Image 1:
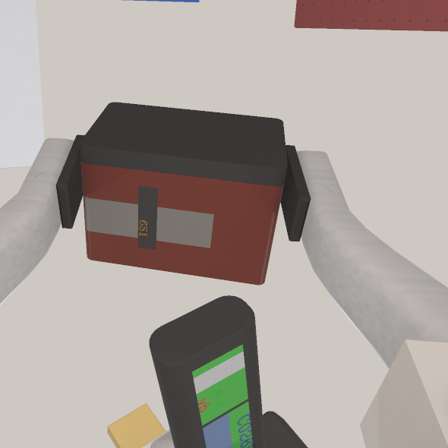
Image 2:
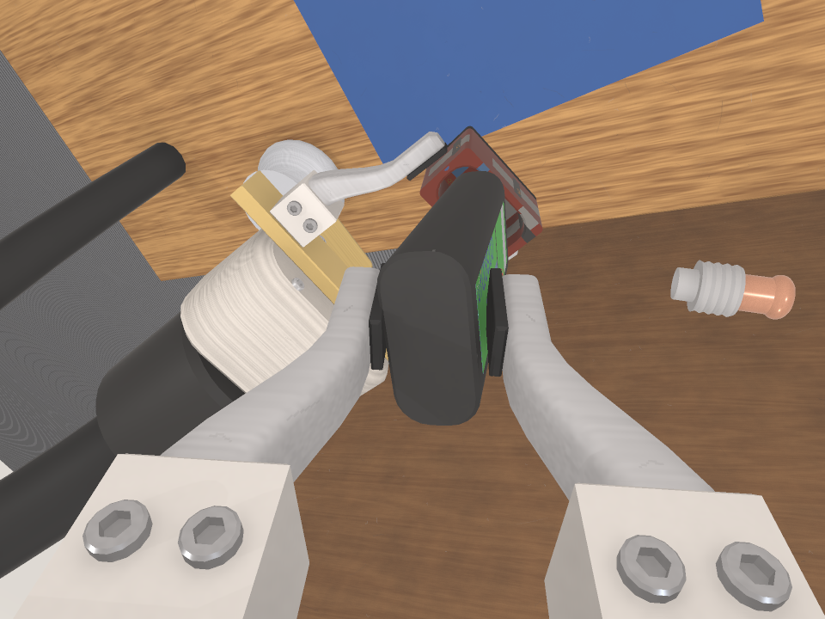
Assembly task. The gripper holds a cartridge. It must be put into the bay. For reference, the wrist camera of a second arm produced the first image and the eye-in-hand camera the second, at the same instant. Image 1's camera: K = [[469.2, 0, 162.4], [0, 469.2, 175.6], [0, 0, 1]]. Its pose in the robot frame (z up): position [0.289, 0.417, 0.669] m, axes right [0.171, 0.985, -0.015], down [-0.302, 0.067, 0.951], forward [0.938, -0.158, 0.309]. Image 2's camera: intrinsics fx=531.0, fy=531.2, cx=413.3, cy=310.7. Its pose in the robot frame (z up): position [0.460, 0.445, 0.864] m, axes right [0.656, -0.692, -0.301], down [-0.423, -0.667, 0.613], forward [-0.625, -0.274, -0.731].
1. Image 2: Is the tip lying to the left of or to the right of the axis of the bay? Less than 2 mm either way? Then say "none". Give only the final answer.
none
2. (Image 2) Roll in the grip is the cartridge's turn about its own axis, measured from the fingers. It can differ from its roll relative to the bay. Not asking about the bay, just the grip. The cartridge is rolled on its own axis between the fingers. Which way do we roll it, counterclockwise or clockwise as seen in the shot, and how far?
Clockwise, 9°
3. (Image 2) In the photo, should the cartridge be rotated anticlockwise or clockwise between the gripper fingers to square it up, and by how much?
It should be rotated 9° clockwise between the fingers.
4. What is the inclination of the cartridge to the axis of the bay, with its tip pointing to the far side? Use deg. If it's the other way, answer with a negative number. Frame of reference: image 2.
9
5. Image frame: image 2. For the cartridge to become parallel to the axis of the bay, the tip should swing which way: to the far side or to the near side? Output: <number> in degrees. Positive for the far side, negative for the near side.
-9
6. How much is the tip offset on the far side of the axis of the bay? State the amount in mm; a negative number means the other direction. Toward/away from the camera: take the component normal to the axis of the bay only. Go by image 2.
-8.7
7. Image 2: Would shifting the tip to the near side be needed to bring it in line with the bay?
No
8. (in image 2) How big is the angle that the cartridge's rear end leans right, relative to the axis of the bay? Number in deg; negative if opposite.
-6
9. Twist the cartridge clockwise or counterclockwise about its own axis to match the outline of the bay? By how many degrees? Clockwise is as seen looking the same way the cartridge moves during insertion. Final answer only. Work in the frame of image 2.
37° counterclockwise
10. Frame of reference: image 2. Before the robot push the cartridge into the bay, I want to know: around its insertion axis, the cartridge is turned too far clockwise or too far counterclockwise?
Too far clockwise
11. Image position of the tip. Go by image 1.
(202, 326)
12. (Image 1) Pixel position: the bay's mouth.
(180, 239)
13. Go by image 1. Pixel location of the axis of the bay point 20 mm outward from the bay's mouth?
(176, 304)
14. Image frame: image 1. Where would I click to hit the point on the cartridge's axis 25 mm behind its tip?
(211, 386)
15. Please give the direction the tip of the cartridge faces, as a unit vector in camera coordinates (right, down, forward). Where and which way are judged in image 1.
[-0.15, -0.85, -0.50]
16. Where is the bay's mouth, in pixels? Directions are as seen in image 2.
(481, 211)
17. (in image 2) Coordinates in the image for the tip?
(479, 227)
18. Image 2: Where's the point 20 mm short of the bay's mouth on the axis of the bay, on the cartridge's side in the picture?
(481, 238)
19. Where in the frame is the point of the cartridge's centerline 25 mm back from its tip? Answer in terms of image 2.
(466, 258)
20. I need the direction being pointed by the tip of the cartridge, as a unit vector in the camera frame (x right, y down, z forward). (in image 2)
[0.22, -0.40, 0.89]
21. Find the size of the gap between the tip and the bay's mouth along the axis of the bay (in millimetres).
32.2
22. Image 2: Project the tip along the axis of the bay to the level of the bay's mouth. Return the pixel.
(480, 185)
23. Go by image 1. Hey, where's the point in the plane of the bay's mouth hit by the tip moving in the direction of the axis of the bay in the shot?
(212, 228)
